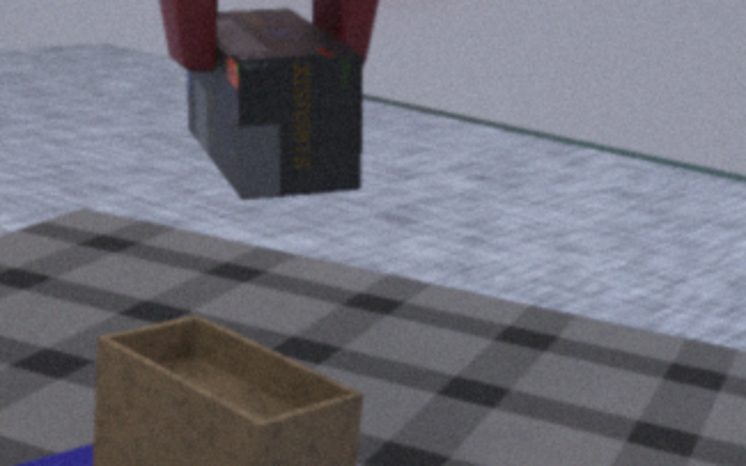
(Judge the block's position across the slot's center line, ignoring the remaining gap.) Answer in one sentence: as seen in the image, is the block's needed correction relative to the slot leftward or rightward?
Its needed correction is leftward.

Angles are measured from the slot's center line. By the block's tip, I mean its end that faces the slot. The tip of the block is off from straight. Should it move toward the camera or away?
toward

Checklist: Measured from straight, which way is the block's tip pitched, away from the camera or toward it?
The tip is pitched 3.9° away from the camera.

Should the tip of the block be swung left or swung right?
It should be swung left.
